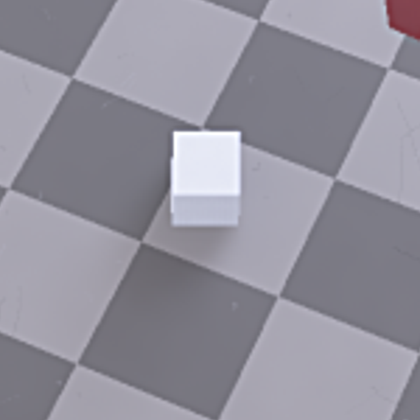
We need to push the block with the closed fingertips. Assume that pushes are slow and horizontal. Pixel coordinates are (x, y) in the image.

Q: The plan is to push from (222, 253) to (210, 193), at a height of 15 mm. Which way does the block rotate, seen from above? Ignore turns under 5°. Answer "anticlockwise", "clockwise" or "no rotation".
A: no rotation
